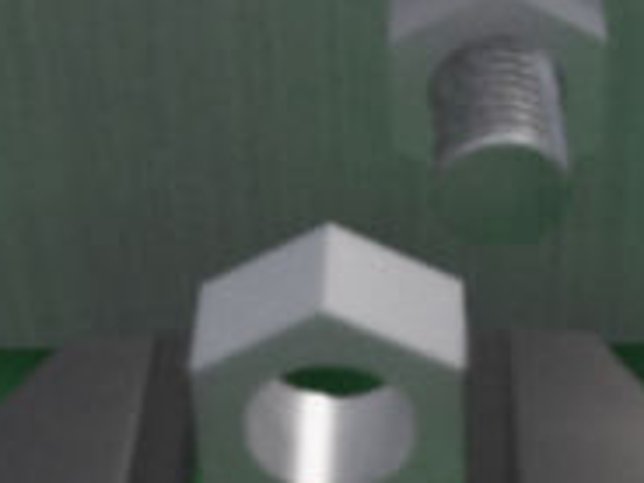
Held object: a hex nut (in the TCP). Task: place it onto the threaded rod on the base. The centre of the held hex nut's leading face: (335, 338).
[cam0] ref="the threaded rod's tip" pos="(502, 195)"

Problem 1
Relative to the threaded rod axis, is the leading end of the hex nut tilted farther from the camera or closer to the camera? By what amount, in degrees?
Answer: 0 degrees

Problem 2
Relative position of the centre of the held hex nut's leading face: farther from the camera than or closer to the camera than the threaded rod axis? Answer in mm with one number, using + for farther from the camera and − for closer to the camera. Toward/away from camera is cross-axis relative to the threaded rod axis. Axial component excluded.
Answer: -0.4

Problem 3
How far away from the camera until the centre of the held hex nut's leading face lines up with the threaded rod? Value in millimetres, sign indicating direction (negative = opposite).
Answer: 0.4

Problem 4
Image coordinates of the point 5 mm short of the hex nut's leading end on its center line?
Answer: (331, 404)

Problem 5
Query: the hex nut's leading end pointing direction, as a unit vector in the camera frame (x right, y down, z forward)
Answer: [-0.01, -0.59, 0.81]

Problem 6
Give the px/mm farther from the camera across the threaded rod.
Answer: 14.5

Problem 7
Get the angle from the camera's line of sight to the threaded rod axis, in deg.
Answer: 36

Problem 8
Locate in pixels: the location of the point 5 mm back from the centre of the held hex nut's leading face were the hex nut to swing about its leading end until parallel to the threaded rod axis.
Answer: (331, 404)

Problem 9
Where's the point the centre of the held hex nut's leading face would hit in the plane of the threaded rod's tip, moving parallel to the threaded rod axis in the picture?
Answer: (343, 189)
